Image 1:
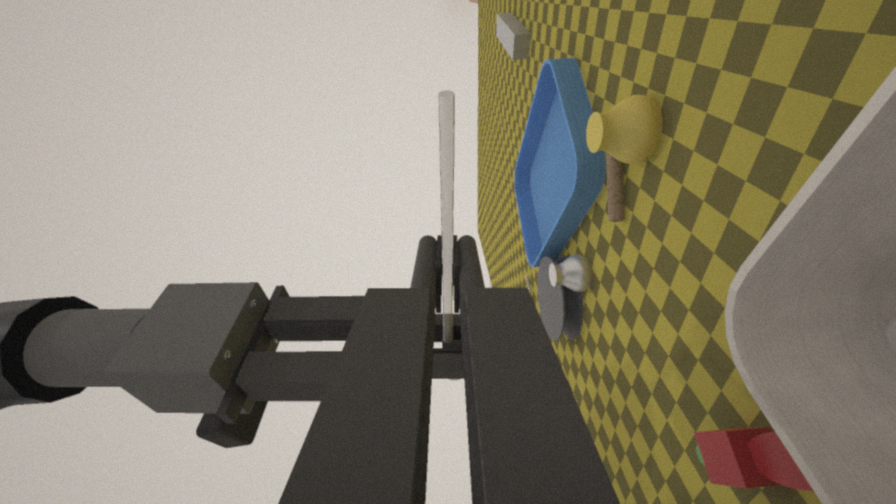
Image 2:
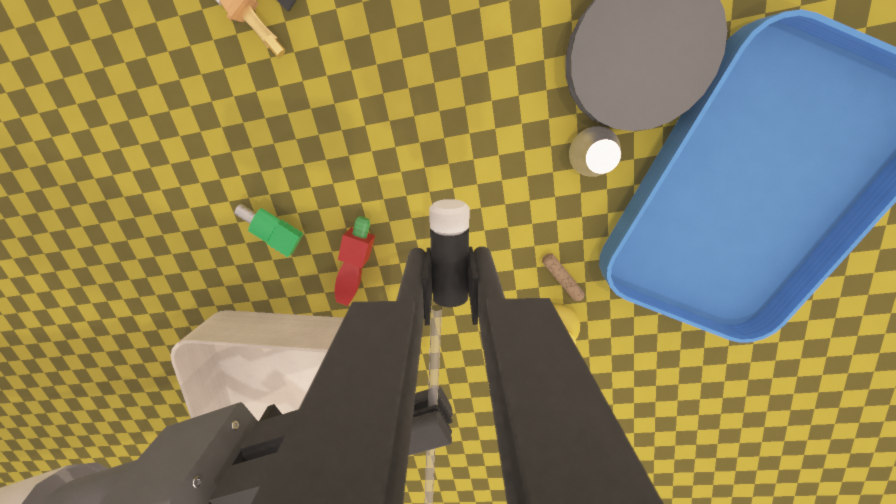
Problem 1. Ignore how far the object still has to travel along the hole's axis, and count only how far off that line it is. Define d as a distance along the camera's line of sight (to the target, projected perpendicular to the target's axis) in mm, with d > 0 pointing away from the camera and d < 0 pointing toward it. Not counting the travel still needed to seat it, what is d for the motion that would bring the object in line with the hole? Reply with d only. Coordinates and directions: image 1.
5.9
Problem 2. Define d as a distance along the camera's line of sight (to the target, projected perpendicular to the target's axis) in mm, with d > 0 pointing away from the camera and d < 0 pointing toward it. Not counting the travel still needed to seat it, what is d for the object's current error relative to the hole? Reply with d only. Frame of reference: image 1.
-5.9
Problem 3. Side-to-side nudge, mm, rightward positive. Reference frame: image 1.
4.4 mm
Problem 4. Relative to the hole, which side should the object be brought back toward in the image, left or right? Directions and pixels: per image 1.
Right
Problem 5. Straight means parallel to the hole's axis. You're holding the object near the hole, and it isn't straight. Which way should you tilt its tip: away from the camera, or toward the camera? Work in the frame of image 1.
toward
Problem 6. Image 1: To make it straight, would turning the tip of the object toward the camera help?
Yes
